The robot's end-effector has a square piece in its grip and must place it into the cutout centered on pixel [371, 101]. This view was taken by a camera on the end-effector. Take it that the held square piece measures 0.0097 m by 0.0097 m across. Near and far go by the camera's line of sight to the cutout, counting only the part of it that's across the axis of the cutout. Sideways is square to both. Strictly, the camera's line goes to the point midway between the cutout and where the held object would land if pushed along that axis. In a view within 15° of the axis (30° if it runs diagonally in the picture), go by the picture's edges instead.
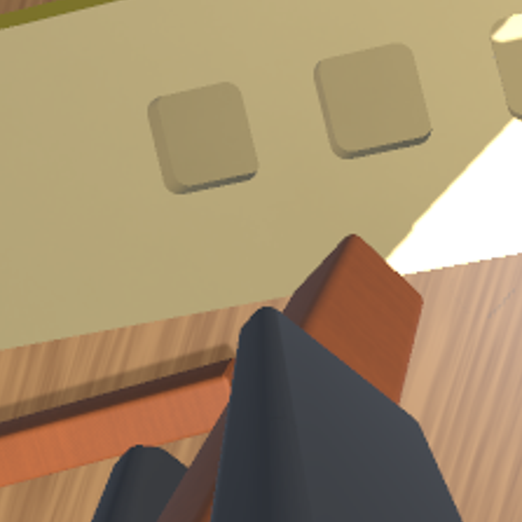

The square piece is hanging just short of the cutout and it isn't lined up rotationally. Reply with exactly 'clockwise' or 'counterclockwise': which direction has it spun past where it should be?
counterclockwise

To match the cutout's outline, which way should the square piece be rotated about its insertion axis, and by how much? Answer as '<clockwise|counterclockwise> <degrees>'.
clockwise 34

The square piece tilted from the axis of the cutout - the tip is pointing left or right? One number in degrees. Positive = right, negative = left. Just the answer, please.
2

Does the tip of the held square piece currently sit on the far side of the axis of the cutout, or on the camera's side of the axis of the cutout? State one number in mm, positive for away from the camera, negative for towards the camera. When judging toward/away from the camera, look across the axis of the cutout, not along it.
16.2

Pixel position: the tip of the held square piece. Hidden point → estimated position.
[357, 298]

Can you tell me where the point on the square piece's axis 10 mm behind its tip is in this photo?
[341, 337]

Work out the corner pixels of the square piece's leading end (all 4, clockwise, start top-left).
[354, 237], [418, 299], [361, 359], [298, 297]

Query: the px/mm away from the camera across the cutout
9.3

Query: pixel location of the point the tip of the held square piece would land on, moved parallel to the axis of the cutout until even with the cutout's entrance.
[368, 264]

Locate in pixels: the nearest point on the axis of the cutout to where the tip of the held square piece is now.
[361, 119]
